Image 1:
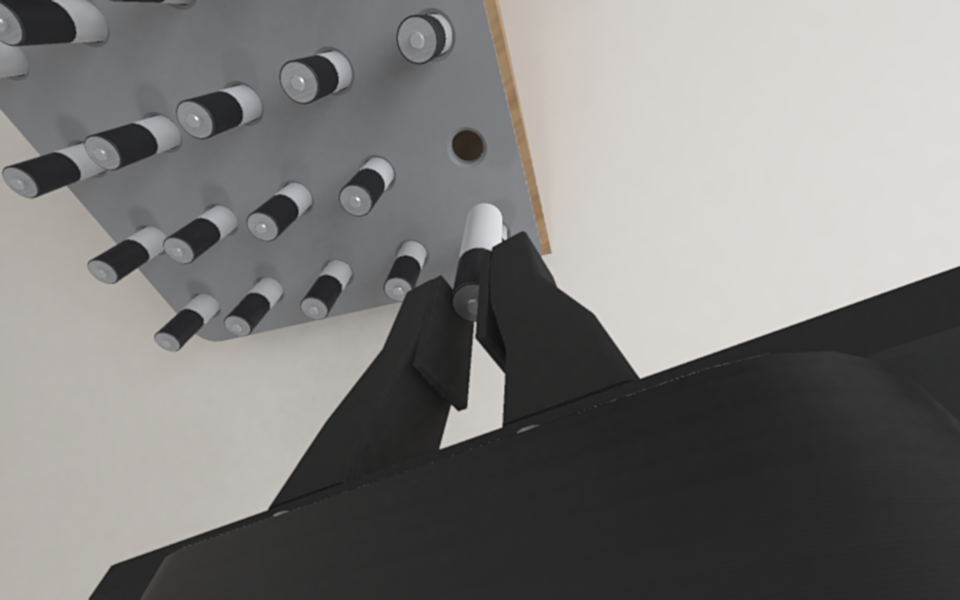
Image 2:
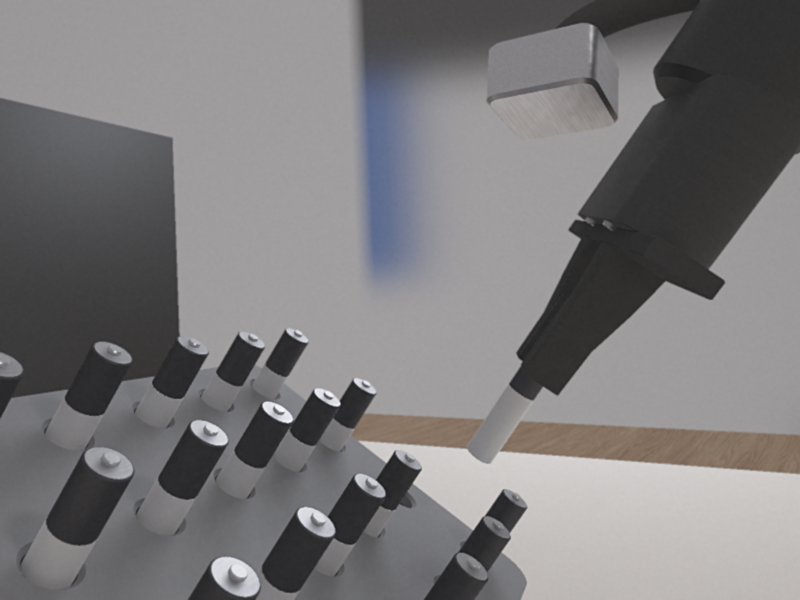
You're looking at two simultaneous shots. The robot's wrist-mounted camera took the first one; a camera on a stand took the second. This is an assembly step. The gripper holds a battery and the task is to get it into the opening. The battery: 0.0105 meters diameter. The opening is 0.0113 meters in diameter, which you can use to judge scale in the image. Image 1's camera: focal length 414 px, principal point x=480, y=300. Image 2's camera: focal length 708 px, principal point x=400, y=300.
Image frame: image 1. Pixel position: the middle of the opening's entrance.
x=466, y=148

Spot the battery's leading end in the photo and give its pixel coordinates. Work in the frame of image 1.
x=484, y=219

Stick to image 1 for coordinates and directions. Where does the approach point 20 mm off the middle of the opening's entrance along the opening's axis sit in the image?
x=461, y=166

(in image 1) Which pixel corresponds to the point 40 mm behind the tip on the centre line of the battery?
x=476, y=293

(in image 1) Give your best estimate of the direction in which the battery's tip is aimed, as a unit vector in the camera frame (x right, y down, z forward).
[0.06, -0.57, 0.82]

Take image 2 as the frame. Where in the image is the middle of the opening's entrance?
x=400, y=495

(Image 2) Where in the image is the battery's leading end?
x=478, y=455

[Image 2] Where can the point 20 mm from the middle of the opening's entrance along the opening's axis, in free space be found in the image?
x=429, y=452

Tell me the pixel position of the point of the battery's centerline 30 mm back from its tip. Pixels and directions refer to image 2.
x=524, y=387

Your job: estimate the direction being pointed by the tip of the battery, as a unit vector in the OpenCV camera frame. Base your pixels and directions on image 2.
[-0.52, 0.84, 0.17]

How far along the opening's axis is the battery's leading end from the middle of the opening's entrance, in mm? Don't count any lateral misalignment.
28.9 mm

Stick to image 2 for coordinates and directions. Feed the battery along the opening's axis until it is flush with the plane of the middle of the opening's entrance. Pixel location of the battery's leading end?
x=435, y=518

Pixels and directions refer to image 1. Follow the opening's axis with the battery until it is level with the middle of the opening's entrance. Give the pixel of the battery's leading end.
x=488, y=186
